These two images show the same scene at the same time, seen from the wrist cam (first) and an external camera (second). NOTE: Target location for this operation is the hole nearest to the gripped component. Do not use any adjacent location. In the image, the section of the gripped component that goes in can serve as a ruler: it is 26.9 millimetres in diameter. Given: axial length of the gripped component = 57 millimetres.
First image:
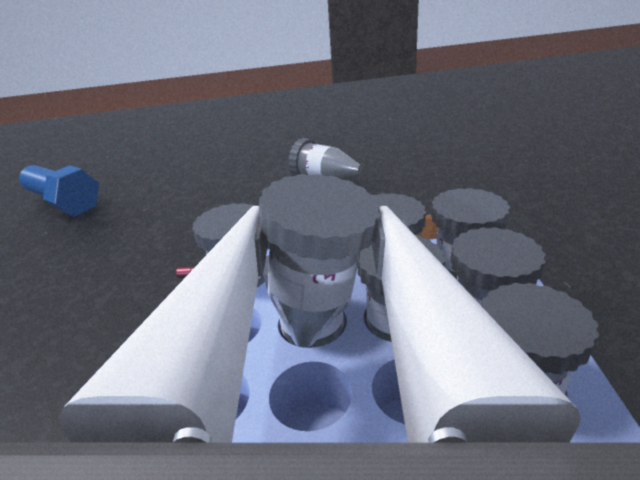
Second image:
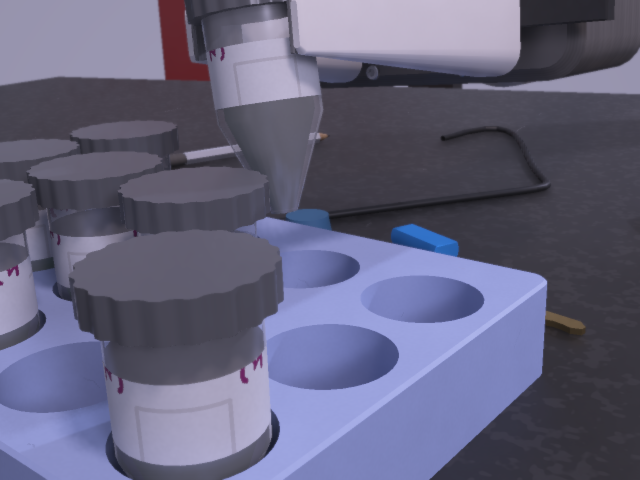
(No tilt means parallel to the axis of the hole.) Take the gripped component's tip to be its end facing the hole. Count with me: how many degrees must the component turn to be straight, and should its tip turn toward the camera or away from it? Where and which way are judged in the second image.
9 degrees, away from the camera.

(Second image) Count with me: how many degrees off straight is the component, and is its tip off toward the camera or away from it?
9 degrees, toward the camera.

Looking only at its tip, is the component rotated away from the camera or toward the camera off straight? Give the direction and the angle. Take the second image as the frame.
Toward the camera, 9°

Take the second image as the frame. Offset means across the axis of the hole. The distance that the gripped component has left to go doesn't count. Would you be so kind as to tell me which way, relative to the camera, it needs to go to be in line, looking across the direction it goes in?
Away from the camera

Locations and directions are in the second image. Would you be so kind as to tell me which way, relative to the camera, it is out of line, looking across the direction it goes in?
Toward the camera

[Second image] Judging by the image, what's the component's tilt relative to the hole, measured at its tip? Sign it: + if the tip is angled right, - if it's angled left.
6°

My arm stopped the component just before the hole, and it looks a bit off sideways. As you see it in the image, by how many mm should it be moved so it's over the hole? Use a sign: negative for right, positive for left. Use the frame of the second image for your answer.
-5 mm

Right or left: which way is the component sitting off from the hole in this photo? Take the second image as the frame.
left
